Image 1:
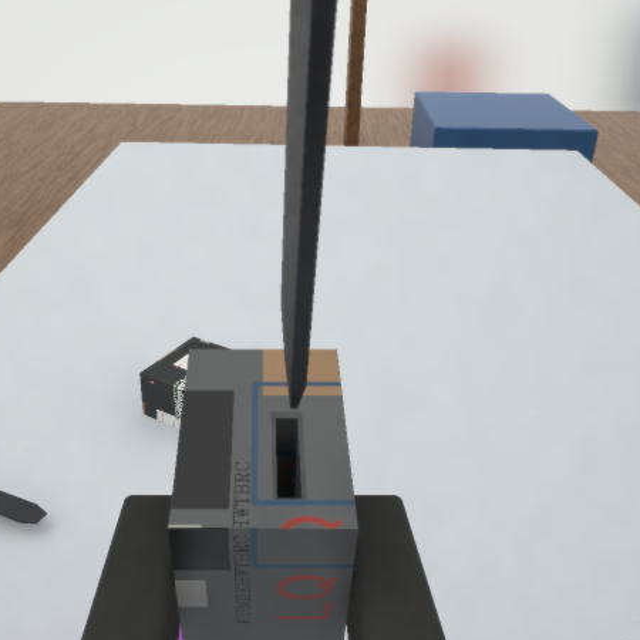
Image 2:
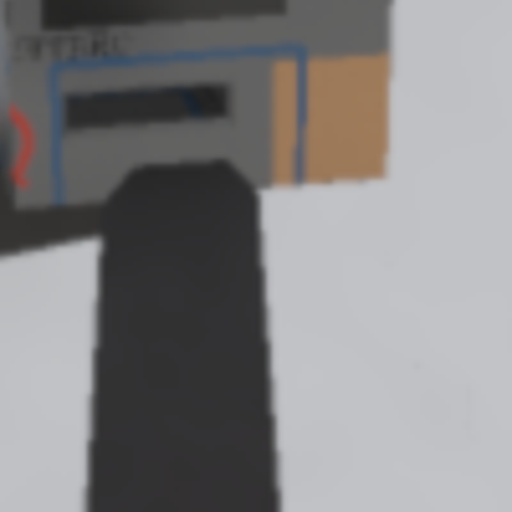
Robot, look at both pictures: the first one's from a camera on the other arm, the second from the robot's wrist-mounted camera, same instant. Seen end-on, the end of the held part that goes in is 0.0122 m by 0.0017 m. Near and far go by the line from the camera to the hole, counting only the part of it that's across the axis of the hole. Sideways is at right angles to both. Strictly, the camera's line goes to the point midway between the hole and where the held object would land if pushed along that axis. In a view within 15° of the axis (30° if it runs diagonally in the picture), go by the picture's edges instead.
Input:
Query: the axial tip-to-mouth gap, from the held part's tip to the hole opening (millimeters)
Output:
12

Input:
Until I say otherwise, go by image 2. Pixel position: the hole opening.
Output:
(148, 109)

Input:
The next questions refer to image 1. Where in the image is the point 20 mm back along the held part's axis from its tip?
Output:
(296, 268)

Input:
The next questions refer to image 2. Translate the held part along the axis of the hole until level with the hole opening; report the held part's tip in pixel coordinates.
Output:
(153, 110)

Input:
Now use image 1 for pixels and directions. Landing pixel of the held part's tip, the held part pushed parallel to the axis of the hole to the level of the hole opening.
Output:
(288, 451)

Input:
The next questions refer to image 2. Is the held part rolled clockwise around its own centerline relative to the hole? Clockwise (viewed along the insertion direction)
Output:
no

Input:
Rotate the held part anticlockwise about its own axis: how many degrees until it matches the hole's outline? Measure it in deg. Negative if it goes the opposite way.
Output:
-4

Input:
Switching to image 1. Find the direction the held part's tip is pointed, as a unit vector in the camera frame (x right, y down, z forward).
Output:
[0.00, 0.66, 0.75]

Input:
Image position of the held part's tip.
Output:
(290, 383)

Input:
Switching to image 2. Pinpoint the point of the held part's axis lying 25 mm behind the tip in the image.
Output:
(182, 306)

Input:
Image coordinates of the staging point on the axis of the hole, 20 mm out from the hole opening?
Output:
(195, 205)

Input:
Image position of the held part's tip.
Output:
(181, 167)

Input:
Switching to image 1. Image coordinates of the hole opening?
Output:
(288, 453)

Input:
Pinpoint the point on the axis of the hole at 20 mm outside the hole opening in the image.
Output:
(291, 337)

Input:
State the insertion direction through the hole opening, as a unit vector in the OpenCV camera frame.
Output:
[0.00, 0.79, 0.61]
